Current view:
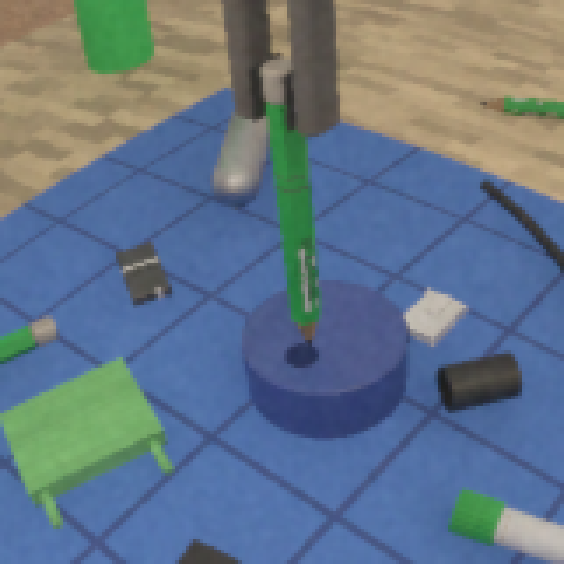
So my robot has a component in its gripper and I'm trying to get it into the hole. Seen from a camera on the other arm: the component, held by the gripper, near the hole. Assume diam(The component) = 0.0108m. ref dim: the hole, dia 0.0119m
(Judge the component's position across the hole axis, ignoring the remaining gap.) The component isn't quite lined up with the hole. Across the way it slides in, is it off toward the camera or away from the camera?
away
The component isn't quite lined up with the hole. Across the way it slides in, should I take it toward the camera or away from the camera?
toward
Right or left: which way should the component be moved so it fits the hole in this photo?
left
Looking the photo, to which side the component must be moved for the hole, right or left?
Left
